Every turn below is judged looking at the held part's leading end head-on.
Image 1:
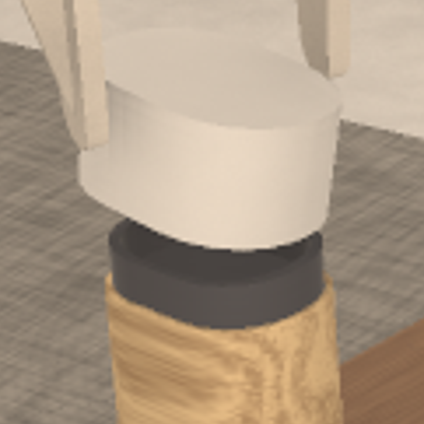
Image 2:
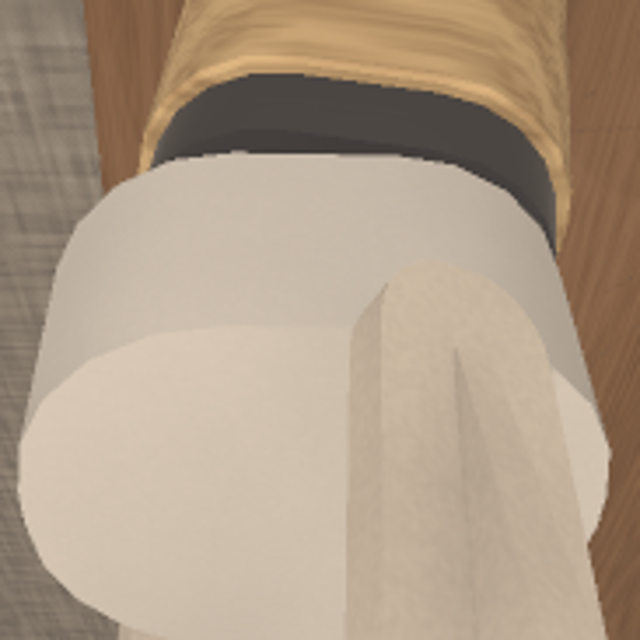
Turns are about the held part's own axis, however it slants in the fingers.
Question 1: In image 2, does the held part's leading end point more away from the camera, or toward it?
Away
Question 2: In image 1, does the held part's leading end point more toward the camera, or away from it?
Away
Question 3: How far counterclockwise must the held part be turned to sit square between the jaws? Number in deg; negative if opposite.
25.3
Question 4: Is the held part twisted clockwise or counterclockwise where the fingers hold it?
Clockwise
